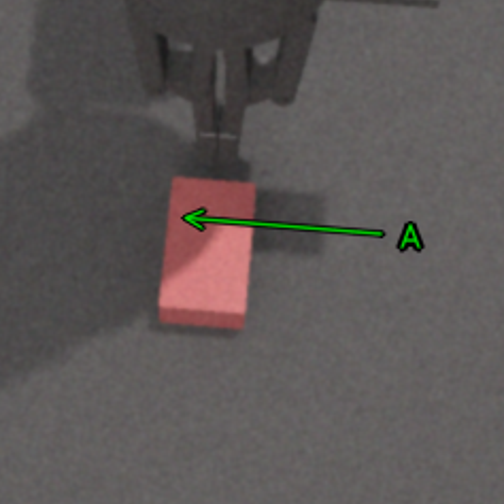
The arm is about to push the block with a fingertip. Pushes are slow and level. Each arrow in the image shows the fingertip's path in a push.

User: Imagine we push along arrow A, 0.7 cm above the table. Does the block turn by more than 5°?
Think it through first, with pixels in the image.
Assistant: The push goes from (381, 233) to (185, 217).
In the image, it goes mostly left.
The center of mass is at (208, 252).
The push's line passes above the center of mass.
Pushing left, above the center of mass, turns it counterclockwise.
Answer: Yes.
